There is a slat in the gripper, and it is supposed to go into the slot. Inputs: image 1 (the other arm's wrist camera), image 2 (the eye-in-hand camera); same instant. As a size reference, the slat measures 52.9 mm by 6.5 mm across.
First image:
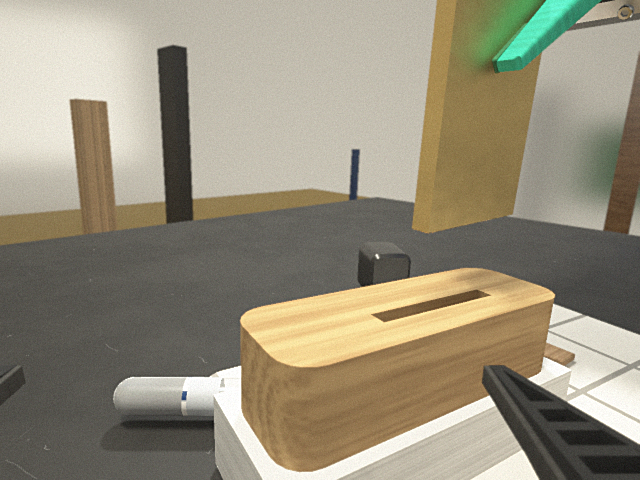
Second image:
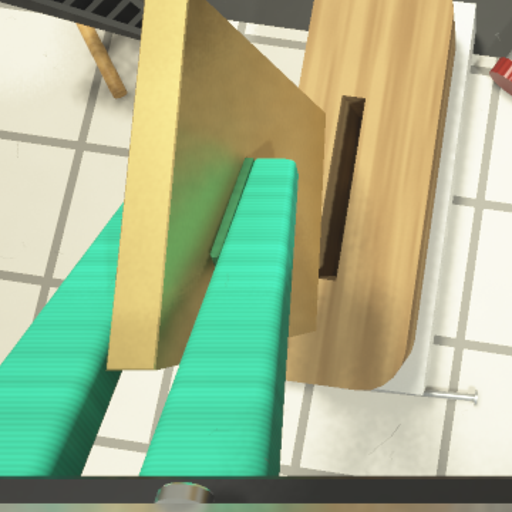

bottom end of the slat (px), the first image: (466, 221)
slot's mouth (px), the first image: (435, 304)
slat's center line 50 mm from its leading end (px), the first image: (489, 70)
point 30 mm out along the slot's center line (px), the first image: (444, 222)
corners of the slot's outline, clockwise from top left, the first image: (370, 314), (476, 289), (491, 295), (384, 322)
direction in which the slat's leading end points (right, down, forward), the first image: [-0.04, 0.96, 0.29]
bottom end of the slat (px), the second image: (308, 218)
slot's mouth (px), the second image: (339, 185)
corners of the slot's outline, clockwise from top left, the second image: (342, 95), (365, 98), (336, 281), (311, 277)
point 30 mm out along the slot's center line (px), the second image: (315, 172)
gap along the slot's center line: 30 mm
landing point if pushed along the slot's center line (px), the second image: (332, 225)
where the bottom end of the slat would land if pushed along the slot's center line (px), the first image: (457, 298)

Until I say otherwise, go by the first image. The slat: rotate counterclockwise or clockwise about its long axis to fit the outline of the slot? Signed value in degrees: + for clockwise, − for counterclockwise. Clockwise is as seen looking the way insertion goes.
7

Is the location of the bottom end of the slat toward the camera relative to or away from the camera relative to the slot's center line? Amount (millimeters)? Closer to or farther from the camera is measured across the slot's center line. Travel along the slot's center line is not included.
away, 9 mm

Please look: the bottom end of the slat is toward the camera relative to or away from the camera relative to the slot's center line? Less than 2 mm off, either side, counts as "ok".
away

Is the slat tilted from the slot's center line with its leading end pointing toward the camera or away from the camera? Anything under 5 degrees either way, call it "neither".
neither

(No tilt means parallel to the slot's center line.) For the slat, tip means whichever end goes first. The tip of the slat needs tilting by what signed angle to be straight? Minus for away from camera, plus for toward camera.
+3°

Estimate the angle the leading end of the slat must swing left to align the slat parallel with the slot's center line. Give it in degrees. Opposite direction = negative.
-1

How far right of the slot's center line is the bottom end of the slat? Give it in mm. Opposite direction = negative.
7

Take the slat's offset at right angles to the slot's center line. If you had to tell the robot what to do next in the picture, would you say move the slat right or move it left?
I'd say move it left.

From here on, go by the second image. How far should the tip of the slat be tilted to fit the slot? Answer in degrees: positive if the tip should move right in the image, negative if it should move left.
-3°

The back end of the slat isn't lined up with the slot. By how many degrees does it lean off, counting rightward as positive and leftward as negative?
-3°
